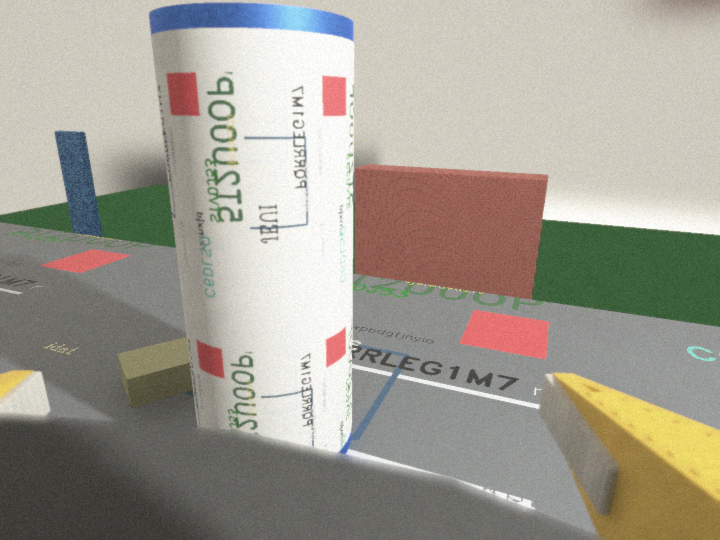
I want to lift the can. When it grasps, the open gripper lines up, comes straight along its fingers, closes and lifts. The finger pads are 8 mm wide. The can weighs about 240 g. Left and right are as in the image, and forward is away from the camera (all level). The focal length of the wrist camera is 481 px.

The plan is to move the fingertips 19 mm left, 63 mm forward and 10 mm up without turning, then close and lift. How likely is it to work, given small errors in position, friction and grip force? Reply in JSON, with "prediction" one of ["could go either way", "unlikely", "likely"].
{"prediction": "could go either way"}

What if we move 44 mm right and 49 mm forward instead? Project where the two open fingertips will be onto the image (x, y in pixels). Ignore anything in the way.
(327, 288) and (640, 290)

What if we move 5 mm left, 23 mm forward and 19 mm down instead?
(104, 405) and (473, 407)

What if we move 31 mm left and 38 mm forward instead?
(15, 302) and (360, 304)

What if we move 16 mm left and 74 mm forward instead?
(141, 257) and (408, 259)

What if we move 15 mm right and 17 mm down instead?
(146, 470) and (607, 471)

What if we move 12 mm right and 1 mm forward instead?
(121, 388) and (608, 390)

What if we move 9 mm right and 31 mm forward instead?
(168, 315) and (532, 317)
